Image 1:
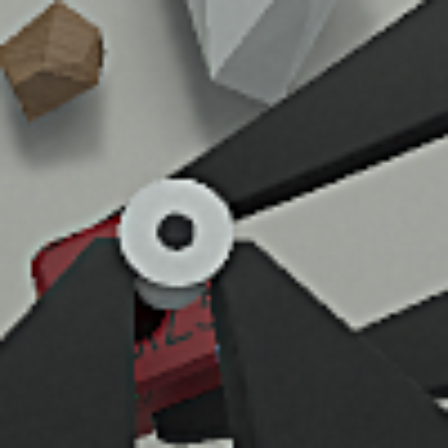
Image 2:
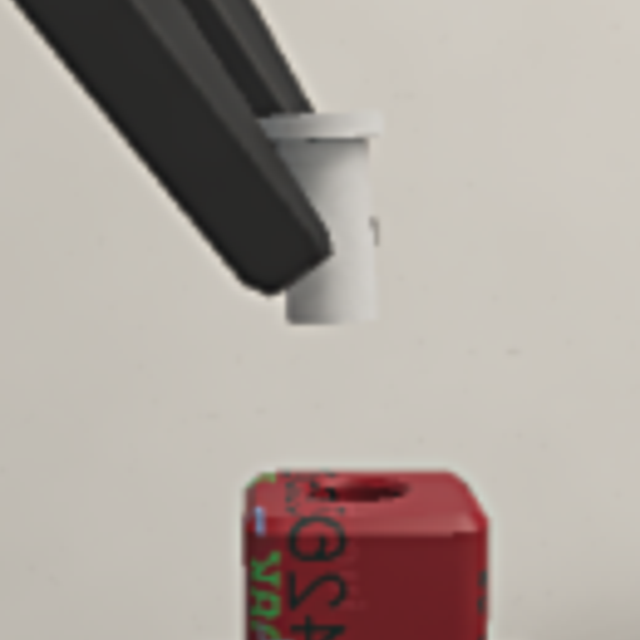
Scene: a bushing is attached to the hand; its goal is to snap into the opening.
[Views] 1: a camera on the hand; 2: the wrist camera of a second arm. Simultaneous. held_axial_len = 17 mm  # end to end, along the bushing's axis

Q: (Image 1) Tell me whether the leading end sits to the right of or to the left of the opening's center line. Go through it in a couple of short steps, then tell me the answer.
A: Leading end at [169, 273], opening at [128, 306]
Gap along the axis ≈ 15.4 mm
Pushed straight in, it lands at [165, 311]
Its miss has a component of 37.1 px to the right
Scale that way ≈ 8.98 px/mm
Offset = 37.1 / 8.98 = 4.1 mm
So: Right

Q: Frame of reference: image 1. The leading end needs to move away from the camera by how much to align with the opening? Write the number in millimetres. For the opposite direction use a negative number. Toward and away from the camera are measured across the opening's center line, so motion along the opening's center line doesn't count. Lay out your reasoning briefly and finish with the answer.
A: Image 1: leading end at [169, 273], opening at [128, 306]
Image 2: leading end at [332, 319], opening at [355, 488]
Let g be the gap along the axis, d the offset away from image 1's camera, and s the offset to the right in image 1
s ≈ 4.1 mm
In image 1 it looks 3.5 mm out along the axis: 0.26 g + 0.96 d - 0.05 s = 3.5
In image 2 it looks 14.1 mm out along the axis: 0.97 g - 0.09 d - 0.21 s = 14.1
Solving: g = 15.4 mm, d = -0.3 mm
So: +0.3

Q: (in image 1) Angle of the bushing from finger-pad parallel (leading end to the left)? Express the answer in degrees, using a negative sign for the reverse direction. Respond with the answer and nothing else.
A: 0

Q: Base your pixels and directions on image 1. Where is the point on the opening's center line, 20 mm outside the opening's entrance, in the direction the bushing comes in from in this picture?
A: [129, 254]

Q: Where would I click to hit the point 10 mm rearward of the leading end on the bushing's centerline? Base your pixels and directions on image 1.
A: [173, 250]

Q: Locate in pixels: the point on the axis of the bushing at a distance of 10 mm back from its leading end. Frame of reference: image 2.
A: [325, 200]

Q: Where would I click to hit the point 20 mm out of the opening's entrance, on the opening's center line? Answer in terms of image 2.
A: [356, 261]

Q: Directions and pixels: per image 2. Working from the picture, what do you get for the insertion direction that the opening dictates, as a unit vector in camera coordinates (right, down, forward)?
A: [0.00, 1.00, 0.02]

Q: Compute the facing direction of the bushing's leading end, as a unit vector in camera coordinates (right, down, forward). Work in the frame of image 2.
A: [0.05, 1.00, 0.00]

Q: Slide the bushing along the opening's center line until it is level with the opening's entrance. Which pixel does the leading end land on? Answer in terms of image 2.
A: [331, 498]

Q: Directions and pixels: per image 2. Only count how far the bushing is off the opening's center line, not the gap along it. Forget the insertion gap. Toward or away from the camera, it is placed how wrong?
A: Too much toward the camera

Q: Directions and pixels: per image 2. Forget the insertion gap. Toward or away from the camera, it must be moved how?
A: Away from the camera

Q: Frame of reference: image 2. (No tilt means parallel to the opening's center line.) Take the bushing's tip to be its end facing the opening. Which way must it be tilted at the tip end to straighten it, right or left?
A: left
